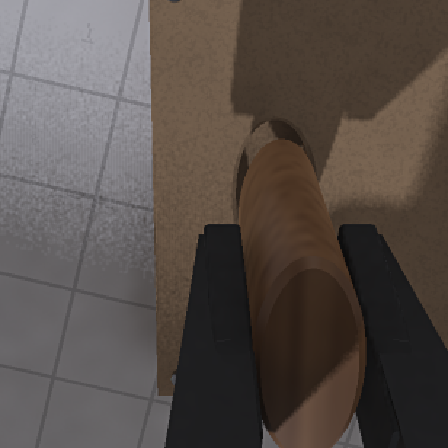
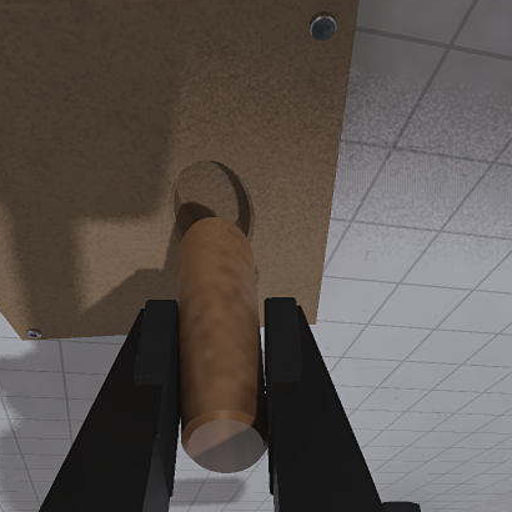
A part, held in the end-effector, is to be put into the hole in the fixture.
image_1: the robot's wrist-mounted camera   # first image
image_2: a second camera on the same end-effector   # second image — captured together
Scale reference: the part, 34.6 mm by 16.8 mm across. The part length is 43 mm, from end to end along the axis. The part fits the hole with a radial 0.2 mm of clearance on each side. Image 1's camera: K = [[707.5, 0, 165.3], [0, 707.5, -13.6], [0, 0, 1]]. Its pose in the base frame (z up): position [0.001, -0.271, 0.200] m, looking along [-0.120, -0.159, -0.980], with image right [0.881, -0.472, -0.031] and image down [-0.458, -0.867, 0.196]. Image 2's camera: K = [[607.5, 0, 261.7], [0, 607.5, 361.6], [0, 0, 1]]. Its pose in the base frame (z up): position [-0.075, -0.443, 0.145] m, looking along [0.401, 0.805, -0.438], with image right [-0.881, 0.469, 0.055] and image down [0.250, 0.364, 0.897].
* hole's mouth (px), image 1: (274, 195)
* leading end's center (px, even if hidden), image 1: (278, 214)
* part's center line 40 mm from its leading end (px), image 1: (306, 350)
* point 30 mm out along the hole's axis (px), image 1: (294, 275)
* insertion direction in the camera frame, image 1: [0.03, -0.20, 0.98]
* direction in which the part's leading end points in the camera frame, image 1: [0.05, -0.20, 0.98]
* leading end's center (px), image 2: (216, 263)
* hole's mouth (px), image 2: (212, 219)
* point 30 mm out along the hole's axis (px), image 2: (215, 334)
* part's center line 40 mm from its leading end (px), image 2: (225, 433)
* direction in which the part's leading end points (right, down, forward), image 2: [-0.07, -0.89, 0.44]
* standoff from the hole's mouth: 11 mm
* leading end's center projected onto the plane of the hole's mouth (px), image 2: (215, 224)
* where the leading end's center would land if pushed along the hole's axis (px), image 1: (272, 188)
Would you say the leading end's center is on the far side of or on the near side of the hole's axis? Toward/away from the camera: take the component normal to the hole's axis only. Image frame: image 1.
near side
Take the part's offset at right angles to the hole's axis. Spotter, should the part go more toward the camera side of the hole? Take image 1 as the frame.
No
